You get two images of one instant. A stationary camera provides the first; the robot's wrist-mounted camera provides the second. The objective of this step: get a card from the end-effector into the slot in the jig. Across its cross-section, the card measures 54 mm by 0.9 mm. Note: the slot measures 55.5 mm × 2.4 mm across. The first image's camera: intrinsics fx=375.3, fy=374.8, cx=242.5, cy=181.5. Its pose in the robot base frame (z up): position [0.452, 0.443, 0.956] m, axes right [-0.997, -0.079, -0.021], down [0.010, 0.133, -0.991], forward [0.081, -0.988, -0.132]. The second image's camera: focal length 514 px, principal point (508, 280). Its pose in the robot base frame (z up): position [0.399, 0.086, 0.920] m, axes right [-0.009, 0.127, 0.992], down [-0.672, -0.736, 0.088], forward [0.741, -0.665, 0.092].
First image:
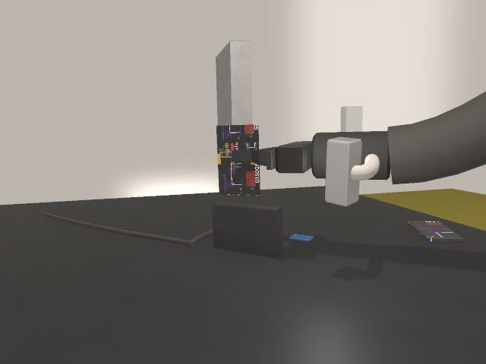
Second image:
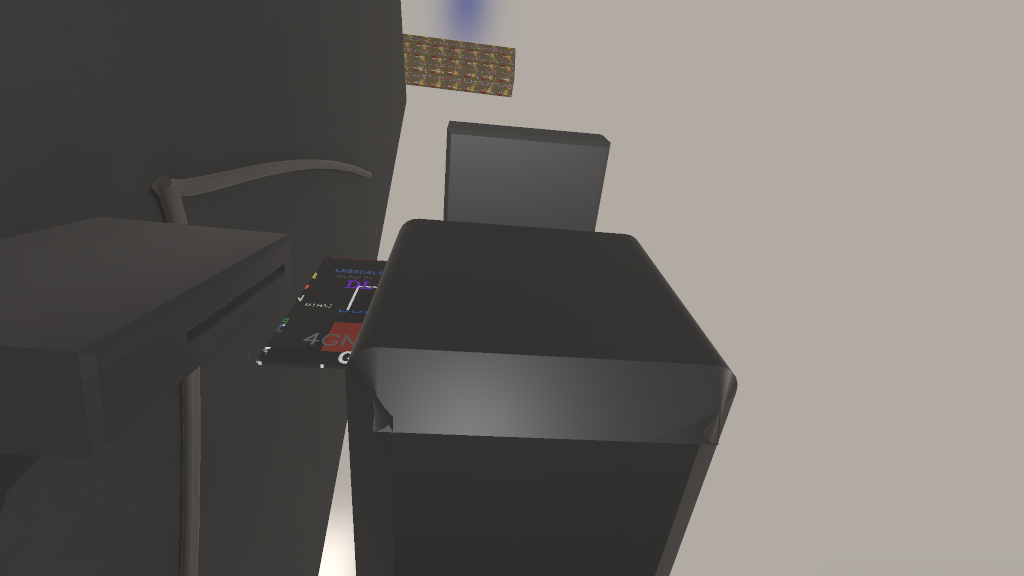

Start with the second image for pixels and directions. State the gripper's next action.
Roll the card 10° clockwise, as seen from its tail end. Then guide it straight in.
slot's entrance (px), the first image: (239, 205)
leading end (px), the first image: (239, 195)
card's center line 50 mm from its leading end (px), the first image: (237, 154)
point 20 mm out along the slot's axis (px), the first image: (239, 189)
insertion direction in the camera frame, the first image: [0.02, 0.99, 0.13]
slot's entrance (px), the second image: (246, 296)
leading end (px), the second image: (296, 300)
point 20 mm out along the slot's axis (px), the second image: (326, 302)
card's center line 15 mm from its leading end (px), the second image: (356, 304)
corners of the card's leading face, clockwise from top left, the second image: (323, 258), (324, 261), (258, 360), (257, 357)
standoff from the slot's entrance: 12.5 mm
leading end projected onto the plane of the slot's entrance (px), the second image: (246, 296)
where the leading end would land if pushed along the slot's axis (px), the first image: (239, 205)
